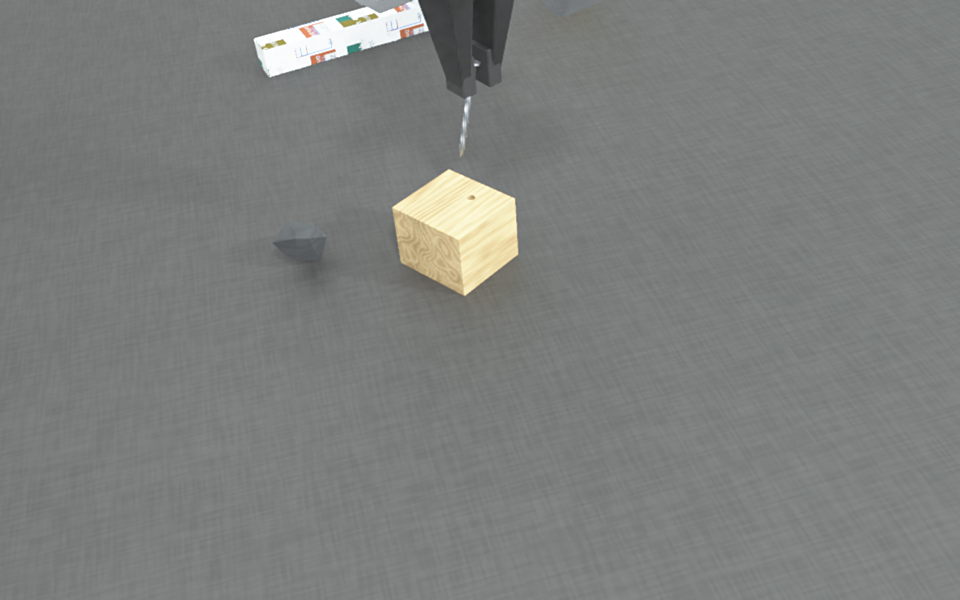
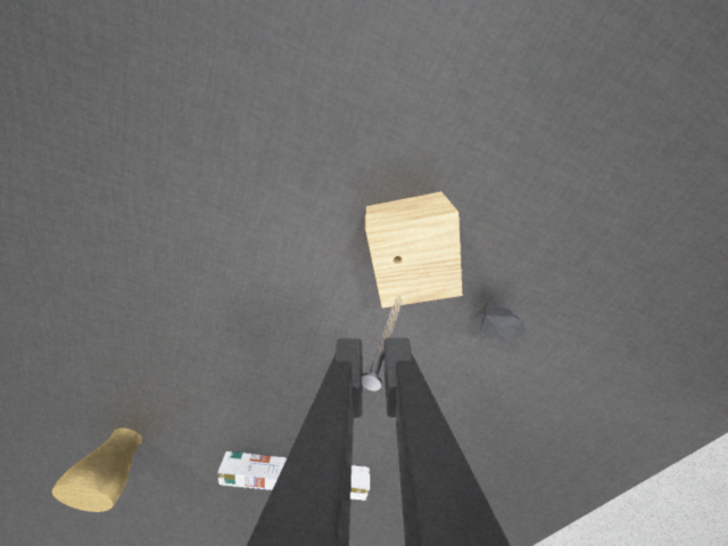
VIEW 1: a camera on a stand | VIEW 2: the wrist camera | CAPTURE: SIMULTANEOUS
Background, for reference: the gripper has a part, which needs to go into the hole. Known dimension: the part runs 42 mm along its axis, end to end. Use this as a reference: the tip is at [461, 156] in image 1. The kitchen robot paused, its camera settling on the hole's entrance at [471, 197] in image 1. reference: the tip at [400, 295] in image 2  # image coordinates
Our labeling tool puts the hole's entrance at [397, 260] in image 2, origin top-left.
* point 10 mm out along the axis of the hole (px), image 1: [469, 178]
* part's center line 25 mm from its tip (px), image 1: [468, 101]
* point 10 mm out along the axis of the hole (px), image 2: [399, 271]
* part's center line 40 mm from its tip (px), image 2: [372, 376]
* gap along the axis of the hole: 19 mm
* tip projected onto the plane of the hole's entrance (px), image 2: [396, 271]
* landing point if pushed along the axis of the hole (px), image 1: [464, 192]
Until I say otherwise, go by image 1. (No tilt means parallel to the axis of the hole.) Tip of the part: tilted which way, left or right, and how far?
13° to the left
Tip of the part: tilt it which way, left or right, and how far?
13° to the right
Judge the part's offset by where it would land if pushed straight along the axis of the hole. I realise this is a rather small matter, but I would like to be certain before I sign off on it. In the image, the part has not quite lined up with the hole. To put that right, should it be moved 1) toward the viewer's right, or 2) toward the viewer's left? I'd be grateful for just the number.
1
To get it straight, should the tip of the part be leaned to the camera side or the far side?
Lean it 10° to the far side.
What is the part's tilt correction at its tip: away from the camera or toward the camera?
The tip needs 10° away from the camera.
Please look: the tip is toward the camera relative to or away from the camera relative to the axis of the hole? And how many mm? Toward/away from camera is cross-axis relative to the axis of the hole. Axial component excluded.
away, 5 mm
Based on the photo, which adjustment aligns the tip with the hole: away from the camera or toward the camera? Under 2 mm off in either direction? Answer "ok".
toward
